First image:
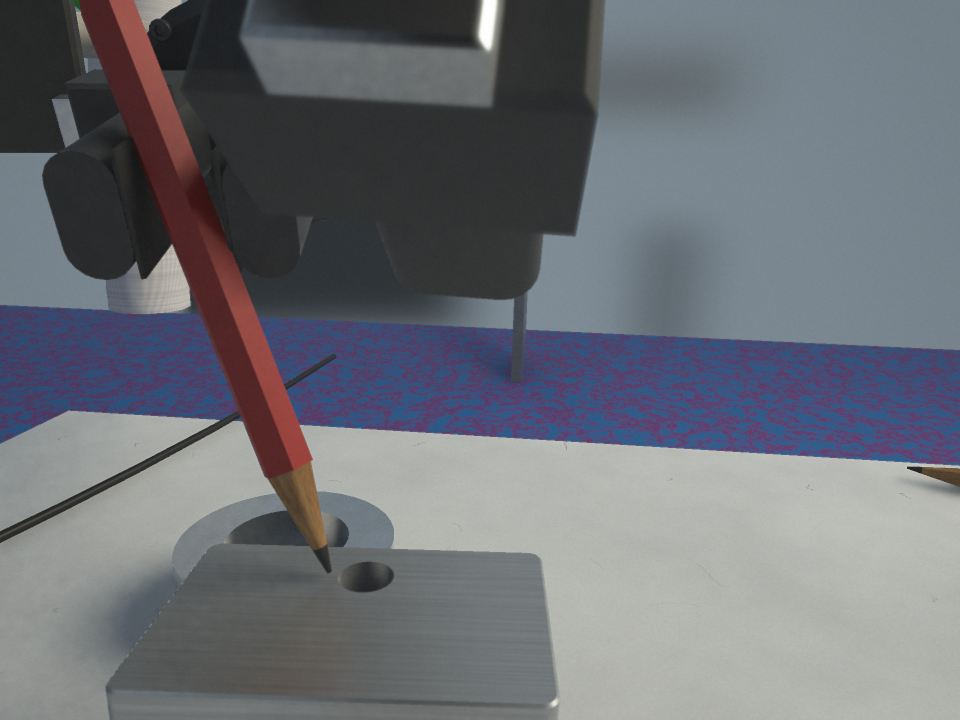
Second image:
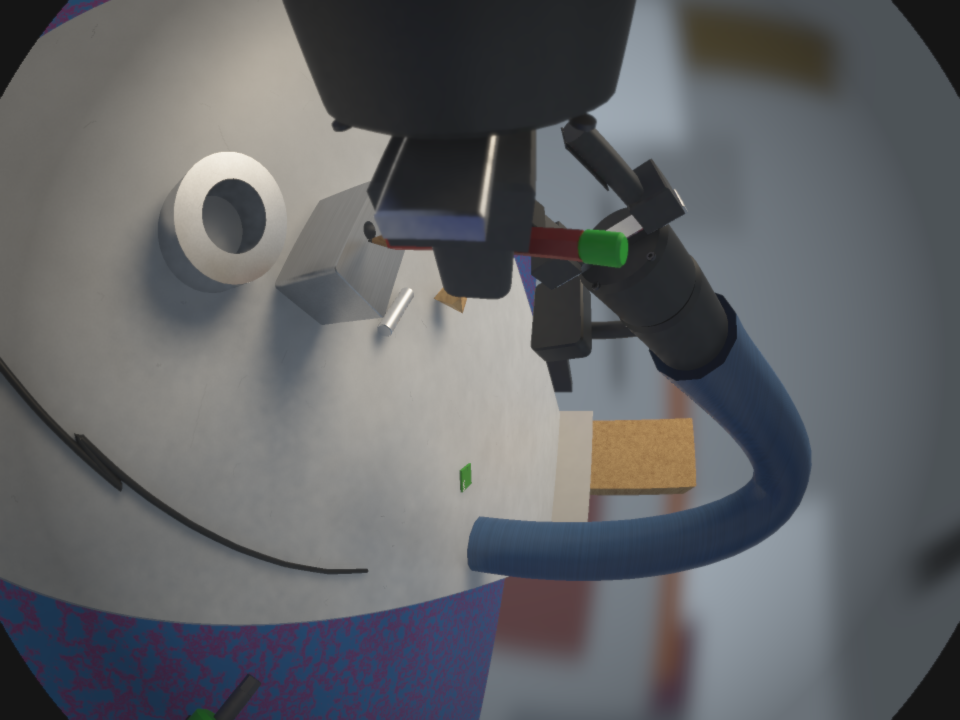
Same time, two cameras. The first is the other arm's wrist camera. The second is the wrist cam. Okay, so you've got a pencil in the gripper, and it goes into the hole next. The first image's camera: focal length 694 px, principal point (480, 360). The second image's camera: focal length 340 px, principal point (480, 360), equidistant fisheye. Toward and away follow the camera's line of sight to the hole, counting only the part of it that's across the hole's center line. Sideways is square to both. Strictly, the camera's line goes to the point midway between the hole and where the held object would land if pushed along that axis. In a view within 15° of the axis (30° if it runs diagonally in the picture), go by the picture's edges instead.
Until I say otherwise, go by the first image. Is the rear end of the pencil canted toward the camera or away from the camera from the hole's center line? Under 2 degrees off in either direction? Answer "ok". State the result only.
away
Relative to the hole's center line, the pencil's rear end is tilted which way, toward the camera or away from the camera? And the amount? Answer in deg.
away, 14 degrees
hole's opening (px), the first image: (366, 576)
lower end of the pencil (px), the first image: (329, 572)
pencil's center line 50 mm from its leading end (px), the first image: (231, 323)
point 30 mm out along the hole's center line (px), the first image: (363, 428)
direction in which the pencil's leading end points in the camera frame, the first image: [0.34, 0.94, 0.08]
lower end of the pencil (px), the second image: (368, 240)
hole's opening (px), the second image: (369, 230)
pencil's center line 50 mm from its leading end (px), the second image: (437, 239)
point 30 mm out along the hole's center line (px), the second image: (421, 217)
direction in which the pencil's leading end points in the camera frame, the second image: [-0.77, -0.24, 0.59]
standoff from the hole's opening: 1.3 mm
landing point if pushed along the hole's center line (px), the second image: (366, 241)
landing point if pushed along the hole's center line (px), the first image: (329, 578)
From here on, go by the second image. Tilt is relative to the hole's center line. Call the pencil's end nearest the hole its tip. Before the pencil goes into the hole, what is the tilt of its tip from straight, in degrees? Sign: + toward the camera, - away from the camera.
-23°
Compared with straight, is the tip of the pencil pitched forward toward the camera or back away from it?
The tip is pitched back away from the camera.
